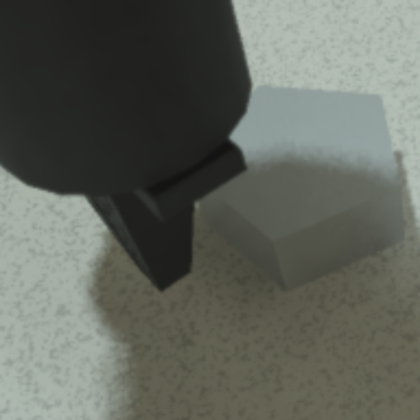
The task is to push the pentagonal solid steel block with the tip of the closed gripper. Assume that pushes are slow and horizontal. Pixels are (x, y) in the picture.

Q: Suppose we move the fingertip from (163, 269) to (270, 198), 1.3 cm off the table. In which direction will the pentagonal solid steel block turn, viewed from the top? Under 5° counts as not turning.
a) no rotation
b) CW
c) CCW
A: a
